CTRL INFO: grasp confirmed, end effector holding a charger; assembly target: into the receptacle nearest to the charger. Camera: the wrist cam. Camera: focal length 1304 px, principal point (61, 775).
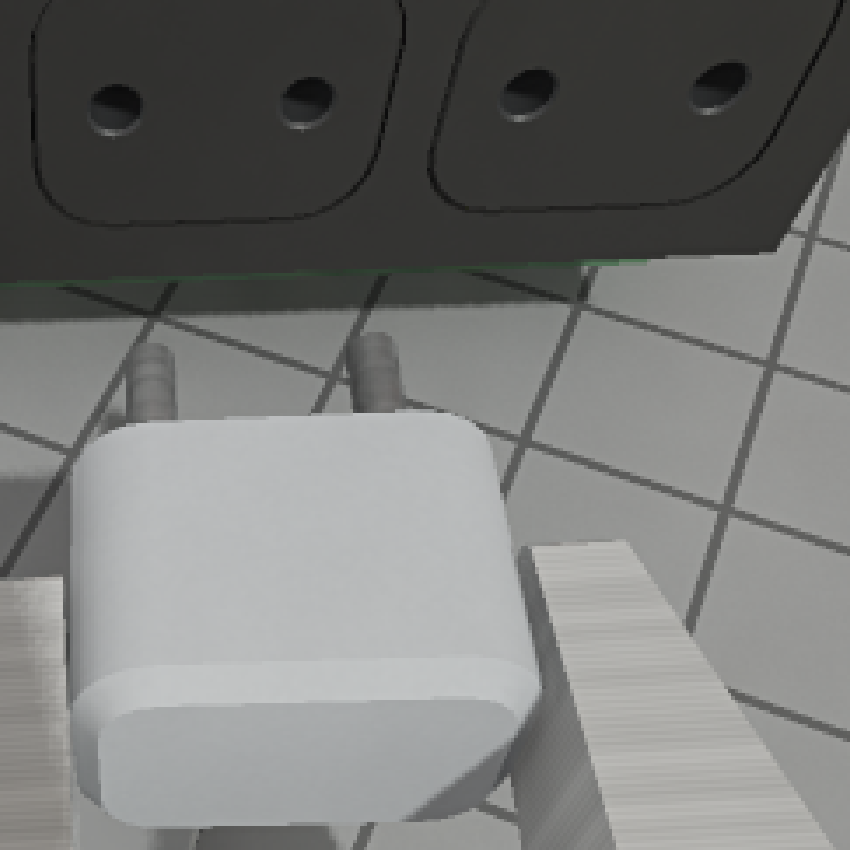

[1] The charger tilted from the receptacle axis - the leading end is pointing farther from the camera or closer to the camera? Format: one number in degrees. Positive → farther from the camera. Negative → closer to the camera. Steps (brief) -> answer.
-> If it were straight, the charger would be seen about 47° from end-on
It's seen about 42° from end-on
Its tail end leans 47 - 42 = 5° closer to the camera, so its leading end points farther from the camera
=> +5
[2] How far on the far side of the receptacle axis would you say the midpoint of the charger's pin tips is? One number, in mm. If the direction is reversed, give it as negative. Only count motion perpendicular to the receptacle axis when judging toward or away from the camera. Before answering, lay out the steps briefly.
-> Leading end at (259, 352), receptacle at (211, 107)
Gap along the axis ≈ 33.6 mm
Pushed straight in, it lands at (224, 92)
Its miss has a component of 11.6 px closer to the camera
Scale that way ≈ 8.92 px/mm
Offset = 11.6 / 8.92 = 1.3 mm
=> -1.3
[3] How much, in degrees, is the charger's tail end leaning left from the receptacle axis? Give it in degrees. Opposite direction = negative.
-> +1
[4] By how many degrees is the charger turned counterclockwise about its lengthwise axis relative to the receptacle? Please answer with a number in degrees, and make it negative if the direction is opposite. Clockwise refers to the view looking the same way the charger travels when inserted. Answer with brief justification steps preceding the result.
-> Across its leading end, its midline runs from (126, 358) to (394, 347)
Matched to the receptacle, that would run from (126, 353) to (393, 352)
So it's rolled about 3° counterclockwise
=> +3
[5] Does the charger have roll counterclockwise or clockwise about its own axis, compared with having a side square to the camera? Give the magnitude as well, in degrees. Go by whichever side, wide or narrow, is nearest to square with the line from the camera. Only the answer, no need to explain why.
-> Clockwise, 8°
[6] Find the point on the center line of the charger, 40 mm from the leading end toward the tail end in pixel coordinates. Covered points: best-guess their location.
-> (297, 743)
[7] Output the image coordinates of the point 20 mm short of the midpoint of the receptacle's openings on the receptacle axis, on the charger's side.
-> (230, 254)
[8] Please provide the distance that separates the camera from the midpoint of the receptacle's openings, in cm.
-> 14.6 cm
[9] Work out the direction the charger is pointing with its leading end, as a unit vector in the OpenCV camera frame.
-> [0.01, -0.86, 0.51]
